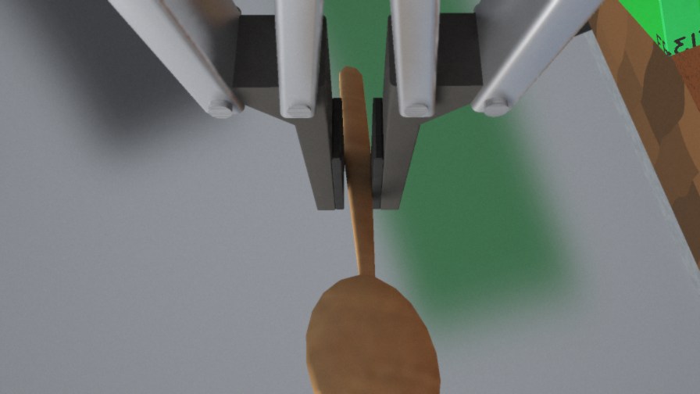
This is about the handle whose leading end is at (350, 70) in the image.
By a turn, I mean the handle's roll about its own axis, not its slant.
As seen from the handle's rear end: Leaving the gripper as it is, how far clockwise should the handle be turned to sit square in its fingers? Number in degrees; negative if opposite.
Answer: -16.3
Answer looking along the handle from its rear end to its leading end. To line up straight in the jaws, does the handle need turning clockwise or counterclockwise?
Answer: counterclockwise
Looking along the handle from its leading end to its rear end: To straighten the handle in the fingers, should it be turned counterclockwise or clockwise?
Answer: clockwise
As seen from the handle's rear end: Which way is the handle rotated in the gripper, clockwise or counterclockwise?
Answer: clockwise
